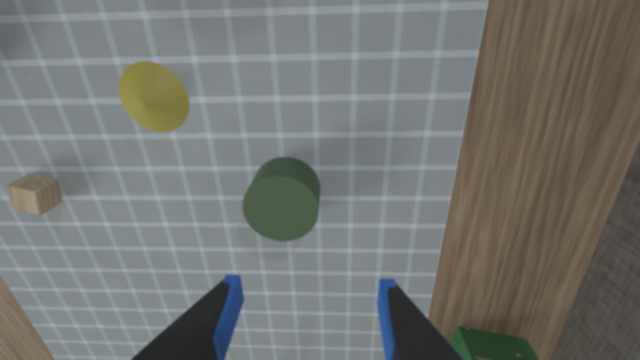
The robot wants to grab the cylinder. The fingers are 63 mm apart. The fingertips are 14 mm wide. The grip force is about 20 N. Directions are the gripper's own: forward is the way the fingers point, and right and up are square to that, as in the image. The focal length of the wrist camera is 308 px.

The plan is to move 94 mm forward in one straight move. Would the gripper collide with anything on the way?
Yes.
